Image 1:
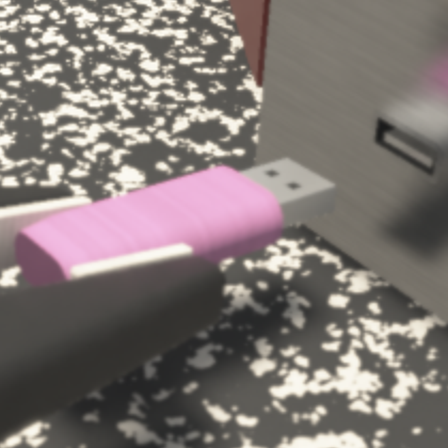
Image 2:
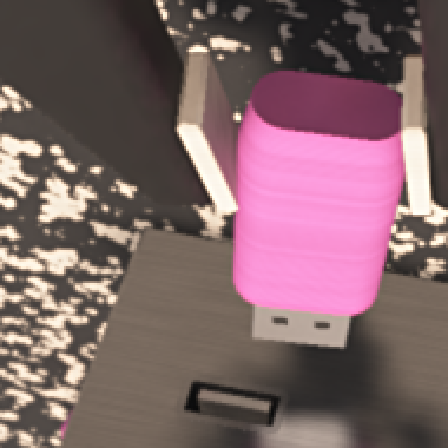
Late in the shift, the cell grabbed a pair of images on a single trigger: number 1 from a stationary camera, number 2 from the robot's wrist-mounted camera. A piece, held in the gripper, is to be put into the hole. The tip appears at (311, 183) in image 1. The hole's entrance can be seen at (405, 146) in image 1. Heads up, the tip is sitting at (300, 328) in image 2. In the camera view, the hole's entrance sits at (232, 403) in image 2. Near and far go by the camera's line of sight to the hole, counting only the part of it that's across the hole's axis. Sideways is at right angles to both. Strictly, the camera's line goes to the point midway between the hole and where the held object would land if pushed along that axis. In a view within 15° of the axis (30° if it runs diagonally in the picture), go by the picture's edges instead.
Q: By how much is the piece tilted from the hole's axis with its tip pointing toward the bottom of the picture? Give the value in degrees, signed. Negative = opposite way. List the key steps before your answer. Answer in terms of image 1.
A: Tip at (311, 183)
30 mm back along its center line: (147, 235)
If it were straight, that would be at (158, 251)
The difference has a component of 18.9 px toward the top of the picture
At about 7.17 px/mm, that's 18.9 / 7.17 = 2.6 mm
Its tail end leans asin(2.6 / 30) = 5° that way, so its tip points toward the bottom of the picture
=> 5
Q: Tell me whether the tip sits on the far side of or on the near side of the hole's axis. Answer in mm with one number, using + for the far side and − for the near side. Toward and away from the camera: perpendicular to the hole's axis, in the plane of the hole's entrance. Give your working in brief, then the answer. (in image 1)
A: Image 1: tip at (311, 183), hole at (405, 146)
Image 2: tip at (300, 328), hole at (232, 403)
Let g be the gap along the axis, d the offset away from image 1's camera, and s the offset downward in image 1
s ≈ -0.6 mm
In image 1 it looks 15.6 mm out along the axis: 0.73 g + 0.68 d = 15.6
In image 2 it looks 9.9 mm across the axis (right is positive): 0.93 d - 0.37 s = 9.9
Solving: g = 11.7 mm, d = 10.4 mm
=> 10.4
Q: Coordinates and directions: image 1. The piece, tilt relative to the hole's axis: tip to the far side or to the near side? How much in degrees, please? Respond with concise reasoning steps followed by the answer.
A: If it were straight, the piece would be seen about 51° from end-on
It's seen about 54° from end-on
Its tail end leans 54 - 51 = 3° to the far side, so its tip points to the near side
=> 3 deg to the near side
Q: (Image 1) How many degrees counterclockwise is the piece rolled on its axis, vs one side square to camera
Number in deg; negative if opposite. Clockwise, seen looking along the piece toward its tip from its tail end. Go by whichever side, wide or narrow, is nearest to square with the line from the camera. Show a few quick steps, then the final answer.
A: Across its tip, its midline runs from (310, 196) to (311, 170)
Square to the camera, that would run from (315, 197) to (306, 169)
So it's rolled about 32° clockwise
=> -32
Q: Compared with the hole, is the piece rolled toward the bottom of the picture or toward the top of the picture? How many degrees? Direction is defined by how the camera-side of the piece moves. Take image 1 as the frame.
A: 8 deg up
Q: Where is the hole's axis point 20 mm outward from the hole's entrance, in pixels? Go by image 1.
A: (312, 187)
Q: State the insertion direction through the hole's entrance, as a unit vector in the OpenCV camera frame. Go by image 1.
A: [0.75, -0.24, 0.62]
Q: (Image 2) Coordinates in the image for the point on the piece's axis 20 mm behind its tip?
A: (310, 248)
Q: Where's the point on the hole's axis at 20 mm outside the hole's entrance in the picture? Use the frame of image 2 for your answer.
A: (221, 327)
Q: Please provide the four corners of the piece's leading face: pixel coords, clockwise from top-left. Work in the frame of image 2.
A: (255, 308), (347, 318), (344, 348), (251, 338)
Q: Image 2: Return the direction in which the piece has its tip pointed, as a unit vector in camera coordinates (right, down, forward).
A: [-0.18, 0.51, 0.84]
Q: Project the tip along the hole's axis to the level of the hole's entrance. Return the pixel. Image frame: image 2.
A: (301, 370)
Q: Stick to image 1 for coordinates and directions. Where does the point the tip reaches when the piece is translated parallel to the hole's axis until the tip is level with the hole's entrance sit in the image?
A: (362, 160)
